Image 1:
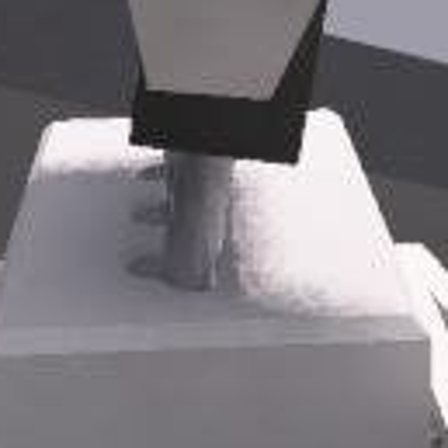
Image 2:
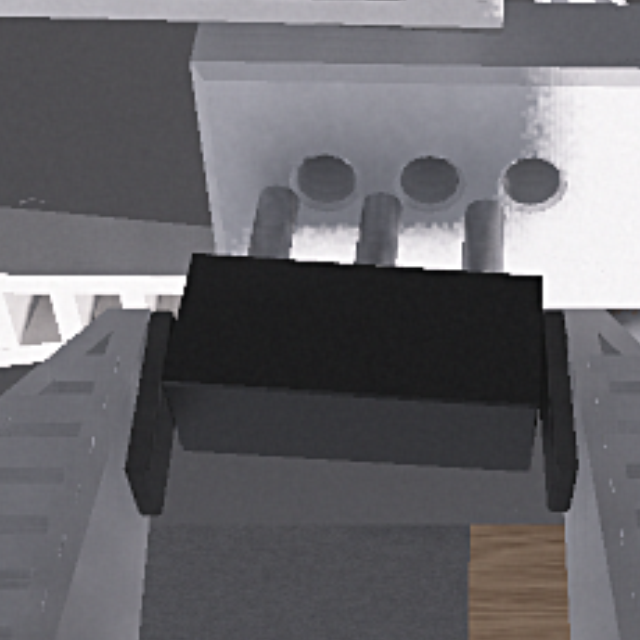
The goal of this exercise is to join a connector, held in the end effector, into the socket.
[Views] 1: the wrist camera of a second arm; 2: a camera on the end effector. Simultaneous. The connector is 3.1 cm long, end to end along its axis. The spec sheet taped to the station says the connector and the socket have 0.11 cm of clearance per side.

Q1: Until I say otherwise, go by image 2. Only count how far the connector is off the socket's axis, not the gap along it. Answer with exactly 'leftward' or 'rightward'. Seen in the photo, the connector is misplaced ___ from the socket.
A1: leftward
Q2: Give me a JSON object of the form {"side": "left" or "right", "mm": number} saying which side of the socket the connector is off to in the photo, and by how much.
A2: {"side": "left", "mm": 5.4}
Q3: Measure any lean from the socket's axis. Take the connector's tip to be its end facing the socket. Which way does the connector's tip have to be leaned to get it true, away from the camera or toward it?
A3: Away
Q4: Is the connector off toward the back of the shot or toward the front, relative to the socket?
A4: Toward the back
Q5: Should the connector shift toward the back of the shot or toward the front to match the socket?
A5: Toward the front
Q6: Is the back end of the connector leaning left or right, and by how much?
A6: Left, 4.7°
